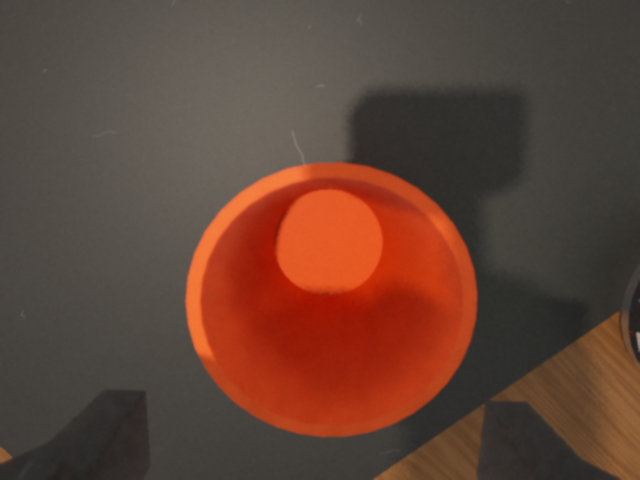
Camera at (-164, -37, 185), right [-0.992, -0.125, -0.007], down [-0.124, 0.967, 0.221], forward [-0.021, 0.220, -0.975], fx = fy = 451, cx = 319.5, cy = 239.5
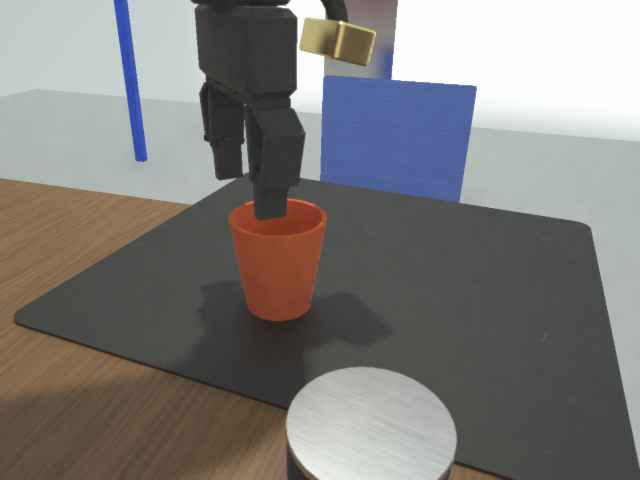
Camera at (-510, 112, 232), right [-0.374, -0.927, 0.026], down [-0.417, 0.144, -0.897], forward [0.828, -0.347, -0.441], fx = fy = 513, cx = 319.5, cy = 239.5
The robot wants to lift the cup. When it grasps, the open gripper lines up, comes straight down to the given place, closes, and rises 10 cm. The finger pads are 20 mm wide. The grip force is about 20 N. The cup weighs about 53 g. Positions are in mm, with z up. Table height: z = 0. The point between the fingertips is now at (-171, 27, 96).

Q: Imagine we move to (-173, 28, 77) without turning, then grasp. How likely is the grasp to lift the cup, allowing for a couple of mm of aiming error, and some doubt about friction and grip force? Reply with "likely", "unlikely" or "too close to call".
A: too close to call

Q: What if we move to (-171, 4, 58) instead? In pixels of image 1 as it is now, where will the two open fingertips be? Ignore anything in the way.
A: (200, 279) and (452, 287)
